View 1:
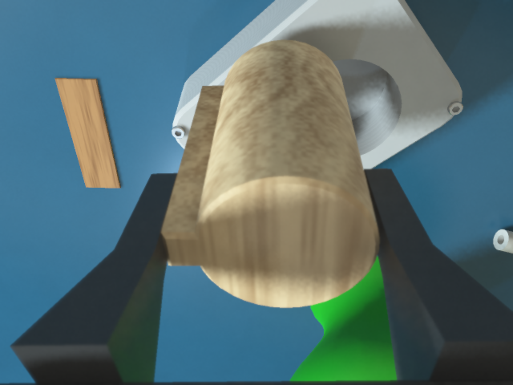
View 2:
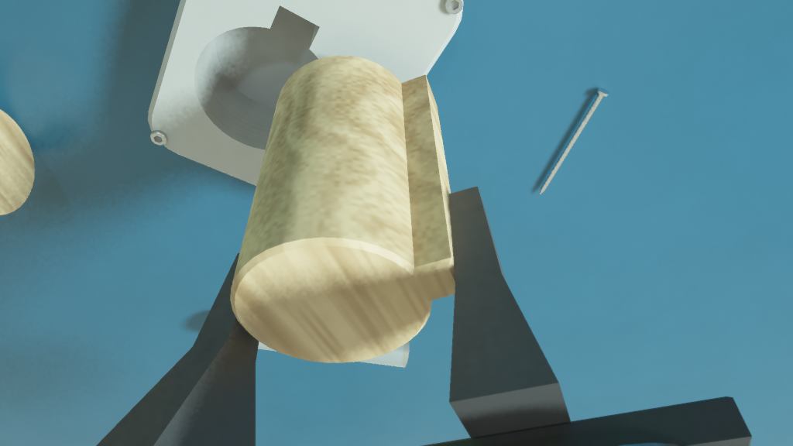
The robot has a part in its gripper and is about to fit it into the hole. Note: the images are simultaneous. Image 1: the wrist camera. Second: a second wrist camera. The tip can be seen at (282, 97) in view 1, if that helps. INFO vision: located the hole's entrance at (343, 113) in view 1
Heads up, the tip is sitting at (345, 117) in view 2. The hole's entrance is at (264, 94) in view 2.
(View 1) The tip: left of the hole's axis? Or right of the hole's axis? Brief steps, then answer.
Tip at (282, 97), hole at (343, 113)
Gap along the axis ≈ 8.5 mm
Pushed straight in, it lands at (282, 85)
Its miss has a component of 56.0 px left
Scale that way ≈ 2.82 px/mm
Offset = 56.0 / 2.82 = 19.9 mm
So: left

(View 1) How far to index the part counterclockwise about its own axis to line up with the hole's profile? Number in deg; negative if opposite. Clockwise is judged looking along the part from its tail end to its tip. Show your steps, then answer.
Across its tip, its midline runs from (216, 98) to (349, 96)
Matched to the hole, that would run from (234, 134) to (337, 55)
So it's rolled about 40° clockwise
So: 40

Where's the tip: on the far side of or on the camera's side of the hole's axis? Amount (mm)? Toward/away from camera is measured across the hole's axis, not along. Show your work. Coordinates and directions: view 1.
View 1: tip at (282, 97), hole at (343, 113)
View 2: tip at (345, 117), hole at (264, 94)
Let g be the gap along the axis, d the offset away from view 1's camera, and s the offset to the right in view 1
s ≈ -19.8 mm
In view 1 it looks -10.5 mm out along the axis: 0.53 g + 0.85 d + 0.09 s = -10.5
In view 2 it looks -2.3 mm out along the axis: 0.53 g - 0.47 d + 0.71 s = -2.3
Solving: g = 8.4 mm, d = -15.5 mm
So: 15.5 mm to the camera's side

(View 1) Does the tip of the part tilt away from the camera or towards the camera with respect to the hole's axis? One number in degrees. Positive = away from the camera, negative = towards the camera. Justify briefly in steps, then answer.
If it were straight, the part would be seen about 29° from end-on
It's seen about 28° from end-on
Its tail end leans 29 - 28 = 1° towards the camera, so its tip points away from the camera
So: 1

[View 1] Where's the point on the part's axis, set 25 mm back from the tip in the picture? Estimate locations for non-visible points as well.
(283, 137)

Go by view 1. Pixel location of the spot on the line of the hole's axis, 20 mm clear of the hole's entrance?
(351, 144)

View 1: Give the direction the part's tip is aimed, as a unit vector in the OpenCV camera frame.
[0.04, -0.63, 0.77]

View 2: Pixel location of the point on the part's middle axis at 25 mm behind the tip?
(342, 169)

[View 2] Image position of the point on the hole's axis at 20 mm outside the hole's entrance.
(252, 130)

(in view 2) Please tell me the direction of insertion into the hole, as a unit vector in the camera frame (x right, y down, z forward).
[-0.01, -0.69, 0.72]

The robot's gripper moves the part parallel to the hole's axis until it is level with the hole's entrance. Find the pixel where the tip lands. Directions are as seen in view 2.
(347, 103)
